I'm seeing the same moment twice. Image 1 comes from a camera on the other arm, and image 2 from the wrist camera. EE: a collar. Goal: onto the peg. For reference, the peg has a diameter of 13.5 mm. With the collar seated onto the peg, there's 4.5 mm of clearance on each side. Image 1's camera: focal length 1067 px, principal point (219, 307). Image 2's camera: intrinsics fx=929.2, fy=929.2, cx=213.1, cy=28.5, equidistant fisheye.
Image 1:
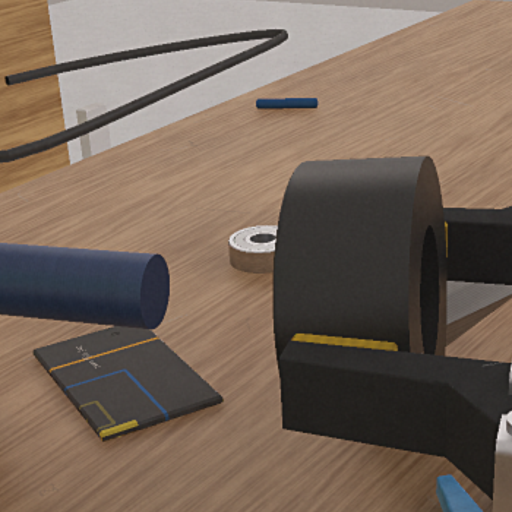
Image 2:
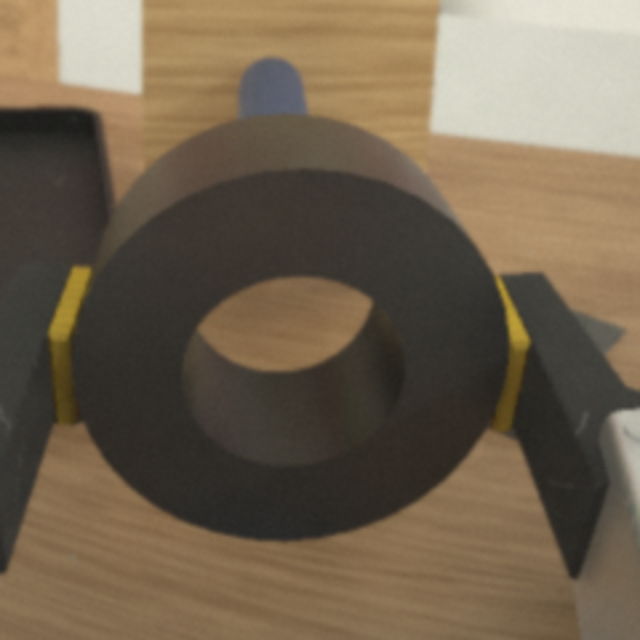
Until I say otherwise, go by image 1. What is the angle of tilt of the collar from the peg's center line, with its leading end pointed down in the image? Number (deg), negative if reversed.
5
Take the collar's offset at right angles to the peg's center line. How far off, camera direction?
1.2 mm too close to the camera.
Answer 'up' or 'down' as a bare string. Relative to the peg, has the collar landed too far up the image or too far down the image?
up
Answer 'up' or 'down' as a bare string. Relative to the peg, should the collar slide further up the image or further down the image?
down
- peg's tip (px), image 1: (155, 291)
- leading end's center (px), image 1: (308, 295)
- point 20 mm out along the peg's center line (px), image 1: (262, 300)
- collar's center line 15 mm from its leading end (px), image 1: (398, 295)
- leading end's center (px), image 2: (281, 291)
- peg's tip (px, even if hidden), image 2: (278, 208)
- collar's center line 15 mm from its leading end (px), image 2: (290, 352)
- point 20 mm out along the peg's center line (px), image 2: (281, 273)
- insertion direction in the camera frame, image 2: [0.04, -0.23, 0.97]
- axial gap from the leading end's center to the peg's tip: 28.3 mm
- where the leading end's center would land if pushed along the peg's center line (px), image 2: (276, 196)
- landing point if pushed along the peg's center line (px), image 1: (153, 282)
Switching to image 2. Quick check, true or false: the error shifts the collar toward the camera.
True
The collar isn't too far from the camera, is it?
No, it isn't.
